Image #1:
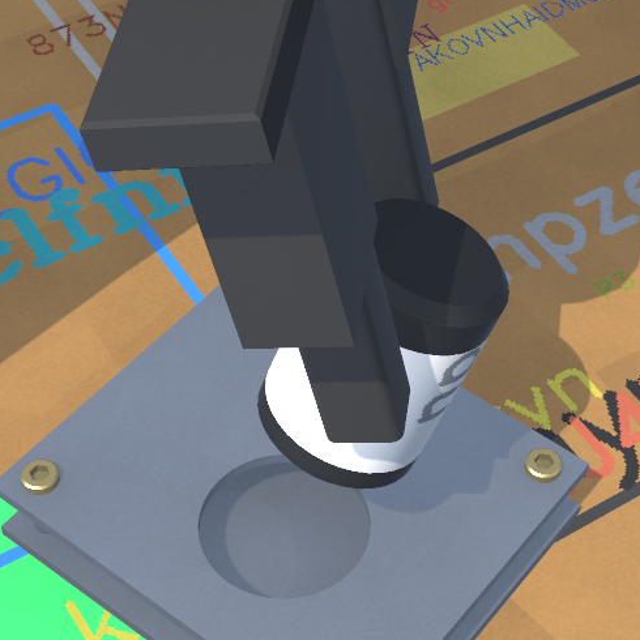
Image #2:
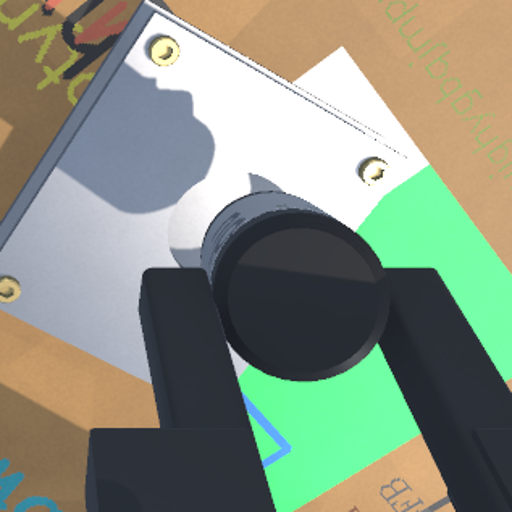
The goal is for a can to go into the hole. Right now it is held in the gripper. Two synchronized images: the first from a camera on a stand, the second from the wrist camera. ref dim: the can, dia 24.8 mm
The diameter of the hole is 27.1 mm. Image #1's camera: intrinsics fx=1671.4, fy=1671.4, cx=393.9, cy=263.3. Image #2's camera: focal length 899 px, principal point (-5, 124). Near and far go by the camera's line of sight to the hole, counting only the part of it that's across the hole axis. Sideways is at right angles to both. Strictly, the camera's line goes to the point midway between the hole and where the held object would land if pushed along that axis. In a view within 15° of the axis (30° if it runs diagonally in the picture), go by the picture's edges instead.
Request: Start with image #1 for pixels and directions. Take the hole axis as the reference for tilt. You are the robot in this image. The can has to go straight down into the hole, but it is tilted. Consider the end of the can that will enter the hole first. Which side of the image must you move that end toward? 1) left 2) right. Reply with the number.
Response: 2
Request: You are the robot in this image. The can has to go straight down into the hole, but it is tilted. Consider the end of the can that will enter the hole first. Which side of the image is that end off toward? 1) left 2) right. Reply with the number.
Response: 1
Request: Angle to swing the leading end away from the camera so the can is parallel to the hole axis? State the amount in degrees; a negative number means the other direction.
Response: 7
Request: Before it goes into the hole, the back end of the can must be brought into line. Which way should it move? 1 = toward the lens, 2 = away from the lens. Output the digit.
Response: 1
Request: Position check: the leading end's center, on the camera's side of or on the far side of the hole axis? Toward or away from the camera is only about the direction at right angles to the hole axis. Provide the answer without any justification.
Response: Camera's side
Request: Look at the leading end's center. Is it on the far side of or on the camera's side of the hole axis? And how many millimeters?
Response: 1.1 mm to the camera's side
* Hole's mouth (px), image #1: (284, 524)
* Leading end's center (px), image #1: (333, 431)
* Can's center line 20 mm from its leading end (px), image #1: (384, 336)
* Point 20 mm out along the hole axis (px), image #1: (283, 447)
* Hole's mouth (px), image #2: (231, 230)
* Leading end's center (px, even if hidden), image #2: (269, 257)
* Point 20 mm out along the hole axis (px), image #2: (257, 278)
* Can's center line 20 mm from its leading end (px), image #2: (285, 278)
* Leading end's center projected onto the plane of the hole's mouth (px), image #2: (234, 198)
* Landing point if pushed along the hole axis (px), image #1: (331, 530)
